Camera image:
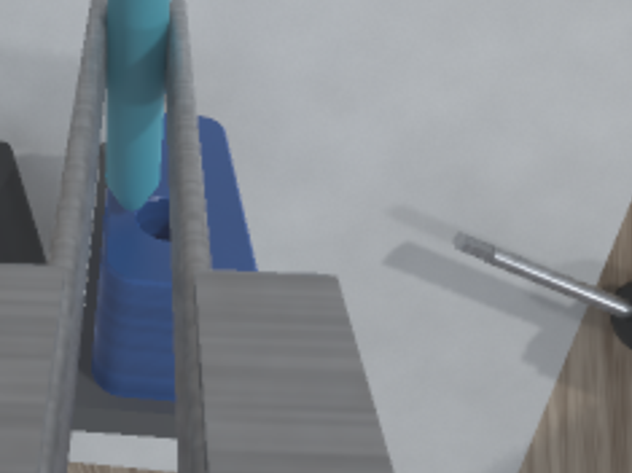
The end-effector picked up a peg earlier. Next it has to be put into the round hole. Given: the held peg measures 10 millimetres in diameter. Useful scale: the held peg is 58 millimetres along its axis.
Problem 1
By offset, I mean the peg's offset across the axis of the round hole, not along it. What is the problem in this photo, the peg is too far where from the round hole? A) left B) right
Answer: A
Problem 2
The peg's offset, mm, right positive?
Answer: -7 mm
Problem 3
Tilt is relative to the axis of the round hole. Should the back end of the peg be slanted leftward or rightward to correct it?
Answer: It should be slanted rightward.
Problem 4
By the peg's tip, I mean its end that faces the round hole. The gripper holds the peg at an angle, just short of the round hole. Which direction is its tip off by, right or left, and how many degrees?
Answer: Right, 3 degrees
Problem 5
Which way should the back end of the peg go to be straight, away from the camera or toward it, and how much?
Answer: Away from the camera, 11 degrees.
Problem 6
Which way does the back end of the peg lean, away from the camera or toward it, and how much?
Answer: Toward the camera, 11 degrees.
